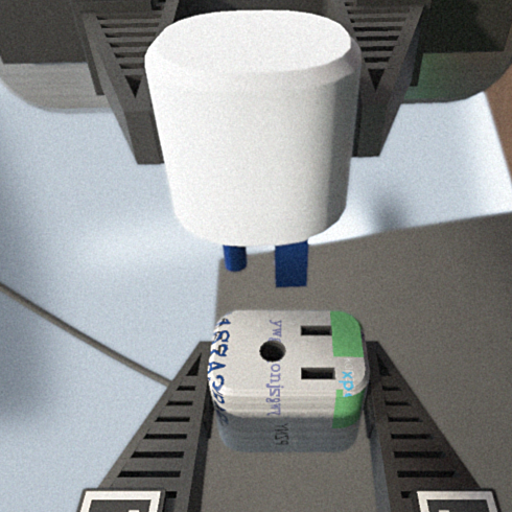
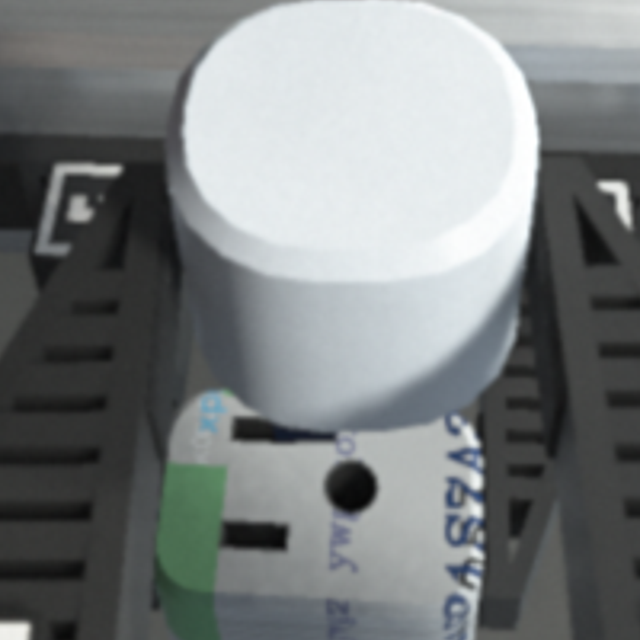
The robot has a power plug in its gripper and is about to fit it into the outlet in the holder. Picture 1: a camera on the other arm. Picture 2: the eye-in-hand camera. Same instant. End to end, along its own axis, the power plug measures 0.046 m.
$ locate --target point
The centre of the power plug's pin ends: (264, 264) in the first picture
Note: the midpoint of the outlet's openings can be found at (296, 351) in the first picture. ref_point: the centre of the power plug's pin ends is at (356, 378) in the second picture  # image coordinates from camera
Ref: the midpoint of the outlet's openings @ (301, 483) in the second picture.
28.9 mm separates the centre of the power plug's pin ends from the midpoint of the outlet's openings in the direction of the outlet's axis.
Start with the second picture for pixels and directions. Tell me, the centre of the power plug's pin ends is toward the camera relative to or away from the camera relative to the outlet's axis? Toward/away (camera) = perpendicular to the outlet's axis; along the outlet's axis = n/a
Toward
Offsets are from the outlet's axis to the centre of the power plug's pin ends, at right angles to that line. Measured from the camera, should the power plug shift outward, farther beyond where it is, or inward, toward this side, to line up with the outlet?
Outward
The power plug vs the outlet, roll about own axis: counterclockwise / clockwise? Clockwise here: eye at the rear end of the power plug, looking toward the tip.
Counterclockwise
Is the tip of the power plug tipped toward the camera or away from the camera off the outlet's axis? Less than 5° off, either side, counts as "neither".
neither
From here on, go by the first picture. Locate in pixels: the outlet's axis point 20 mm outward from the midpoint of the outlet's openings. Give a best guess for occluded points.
(297, 296)
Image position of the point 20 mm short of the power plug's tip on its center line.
(260, 185)
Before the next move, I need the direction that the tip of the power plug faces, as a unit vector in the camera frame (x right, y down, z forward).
[0.00, 0.74, 0.67]
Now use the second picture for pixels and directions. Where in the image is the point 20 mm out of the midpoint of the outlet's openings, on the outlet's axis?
(294, 406)
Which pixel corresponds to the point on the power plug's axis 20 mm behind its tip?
(353, 278)
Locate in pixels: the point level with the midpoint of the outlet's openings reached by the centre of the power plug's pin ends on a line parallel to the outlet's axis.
(359, 494)
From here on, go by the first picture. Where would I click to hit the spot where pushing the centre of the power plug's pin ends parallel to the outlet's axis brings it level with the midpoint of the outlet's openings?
(268, 347)
